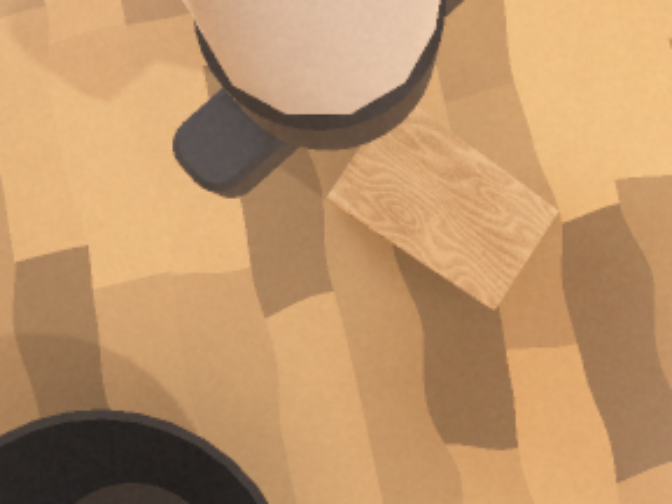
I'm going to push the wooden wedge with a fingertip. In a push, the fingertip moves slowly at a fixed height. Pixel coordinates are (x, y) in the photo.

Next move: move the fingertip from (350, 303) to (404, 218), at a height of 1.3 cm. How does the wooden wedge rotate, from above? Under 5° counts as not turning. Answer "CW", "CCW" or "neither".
neither
